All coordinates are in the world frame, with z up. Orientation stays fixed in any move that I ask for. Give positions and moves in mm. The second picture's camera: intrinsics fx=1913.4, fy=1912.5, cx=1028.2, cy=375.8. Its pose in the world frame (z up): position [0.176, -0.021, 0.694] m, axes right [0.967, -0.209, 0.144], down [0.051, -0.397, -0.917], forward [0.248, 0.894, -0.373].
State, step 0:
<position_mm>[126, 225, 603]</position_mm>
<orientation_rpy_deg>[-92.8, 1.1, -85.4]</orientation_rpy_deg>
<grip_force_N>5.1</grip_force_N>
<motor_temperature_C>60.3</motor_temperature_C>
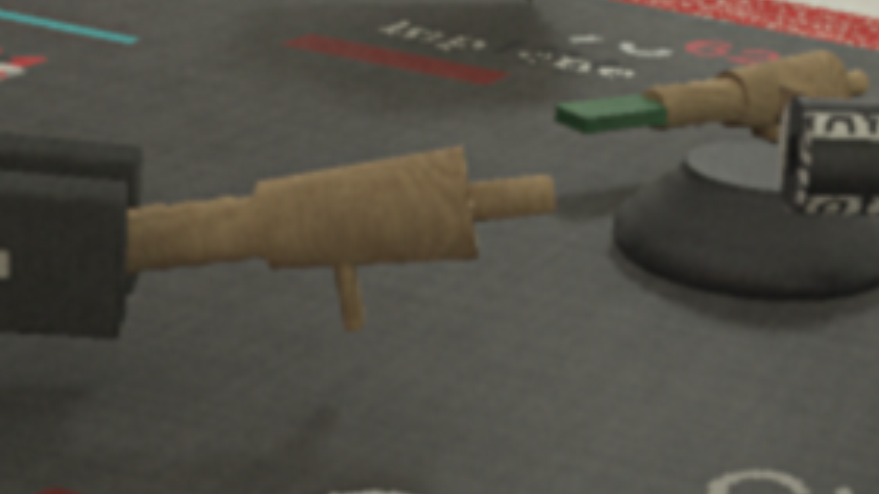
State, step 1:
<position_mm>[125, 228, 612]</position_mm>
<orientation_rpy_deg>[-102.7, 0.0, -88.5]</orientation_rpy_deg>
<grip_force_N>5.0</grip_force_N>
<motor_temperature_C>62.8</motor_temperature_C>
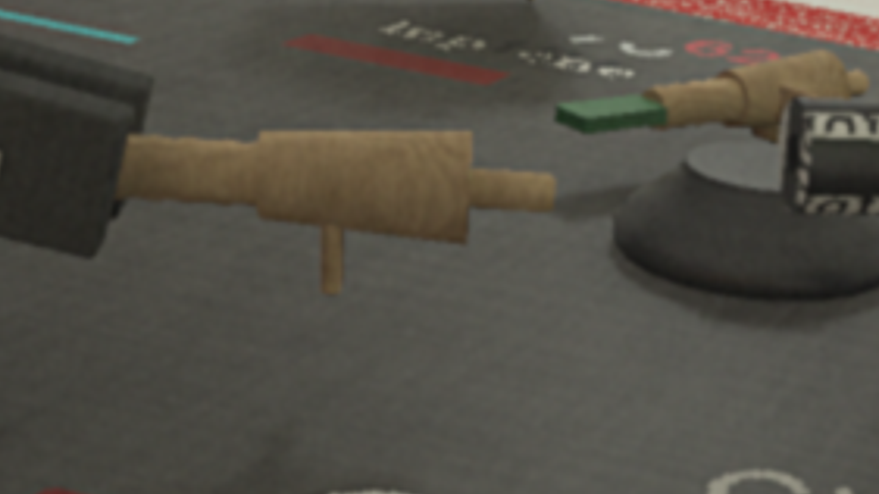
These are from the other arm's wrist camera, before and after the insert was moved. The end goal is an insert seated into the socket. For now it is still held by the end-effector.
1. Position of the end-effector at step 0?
[126, 225, 603]
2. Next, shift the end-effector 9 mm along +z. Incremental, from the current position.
[0, 0, 9]
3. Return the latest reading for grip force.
5.0 N
